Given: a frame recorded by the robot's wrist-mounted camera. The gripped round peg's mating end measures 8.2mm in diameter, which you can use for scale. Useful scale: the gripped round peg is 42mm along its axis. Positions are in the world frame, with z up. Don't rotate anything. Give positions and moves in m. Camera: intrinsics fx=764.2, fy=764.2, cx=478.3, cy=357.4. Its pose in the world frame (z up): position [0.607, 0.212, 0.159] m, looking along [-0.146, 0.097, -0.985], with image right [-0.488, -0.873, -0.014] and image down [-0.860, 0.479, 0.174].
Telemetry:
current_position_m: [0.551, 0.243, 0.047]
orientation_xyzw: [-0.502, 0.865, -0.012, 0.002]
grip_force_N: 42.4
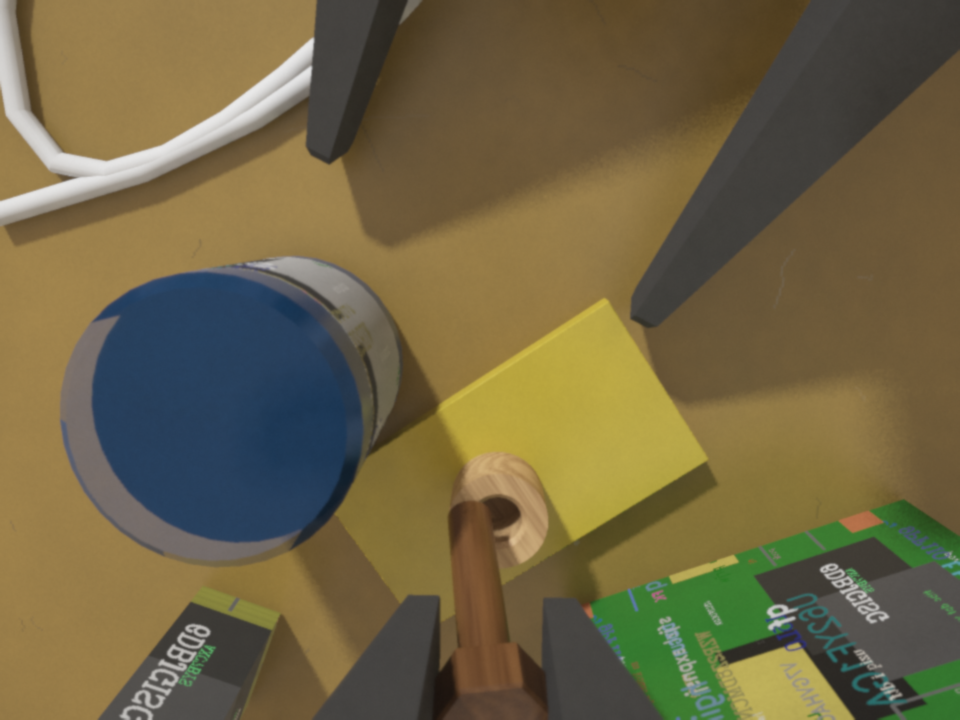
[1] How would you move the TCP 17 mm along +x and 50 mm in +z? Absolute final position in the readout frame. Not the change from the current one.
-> [0.568, 0.243, 0.097]
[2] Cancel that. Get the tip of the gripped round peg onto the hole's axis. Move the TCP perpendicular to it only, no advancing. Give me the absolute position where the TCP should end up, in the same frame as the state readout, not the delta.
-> [0.547, 0.239, 0.047]
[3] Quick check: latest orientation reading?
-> [-0.502, 0.865, -0.012, 0.002]
